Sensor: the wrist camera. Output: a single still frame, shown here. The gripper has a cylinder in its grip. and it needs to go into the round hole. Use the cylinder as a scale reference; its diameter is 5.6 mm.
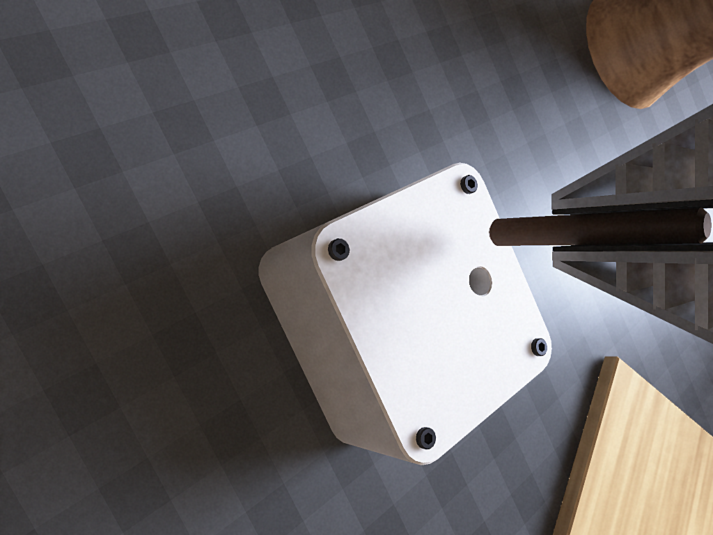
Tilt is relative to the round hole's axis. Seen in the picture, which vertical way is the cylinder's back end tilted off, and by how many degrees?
Down, 10.6°

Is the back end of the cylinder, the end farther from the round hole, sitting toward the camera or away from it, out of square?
Away from it

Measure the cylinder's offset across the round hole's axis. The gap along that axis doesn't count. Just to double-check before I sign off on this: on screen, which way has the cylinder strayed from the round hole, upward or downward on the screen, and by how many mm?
Upward, 9.5 mm
